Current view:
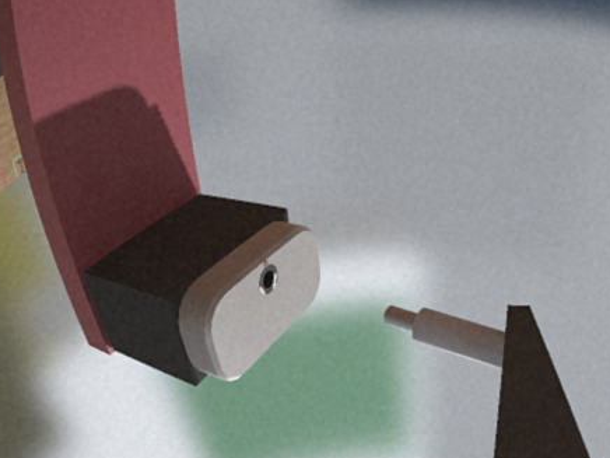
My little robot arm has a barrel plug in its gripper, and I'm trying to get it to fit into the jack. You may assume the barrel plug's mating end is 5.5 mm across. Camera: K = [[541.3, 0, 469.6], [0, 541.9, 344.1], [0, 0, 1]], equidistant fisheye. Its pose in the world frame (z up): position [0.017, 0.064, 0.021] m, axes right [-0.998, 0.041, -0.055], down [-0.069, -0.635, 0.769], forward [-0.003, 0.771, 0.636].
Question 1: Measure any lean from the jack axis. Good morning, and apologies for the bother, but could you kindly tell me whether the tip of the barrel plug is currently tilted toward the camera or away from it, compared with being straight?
Away
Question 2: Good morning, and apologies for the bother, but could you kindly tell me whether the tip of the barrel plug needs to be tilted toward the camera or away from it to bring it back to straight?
Toward
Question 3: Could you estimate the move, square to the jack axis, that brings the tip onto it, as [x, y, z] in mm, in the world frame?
[-0.6, 2.1, 0.4]
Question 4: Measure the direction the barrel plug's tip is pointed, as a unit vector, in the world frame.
[0.92, 0.39, 0.03]
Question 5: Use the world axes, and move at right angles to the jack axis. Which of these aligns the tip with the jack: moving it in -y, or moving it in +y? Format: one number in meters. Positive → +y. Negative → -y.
0.0021
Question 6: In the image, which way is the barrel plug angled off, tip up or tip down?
Tip up
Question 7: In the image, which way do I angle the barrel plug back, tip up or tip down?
Tip down
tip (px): [386, 313]
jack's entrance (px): [268, 279]
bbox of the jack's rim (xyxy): [262, 270, 274, 288]
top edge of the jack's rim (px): [270, 270]
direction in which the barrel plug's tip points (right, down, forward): [-0.90, -0.29, 0.32]
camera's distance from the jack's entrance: 17.7 cm
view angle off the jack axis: 55 deg
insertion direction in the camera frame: [-0.94, -0.25, 0.22]
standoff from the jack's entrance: 0.0440 m
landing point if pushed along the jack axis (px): [264, 281]
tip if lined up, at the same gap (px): [390, 310]
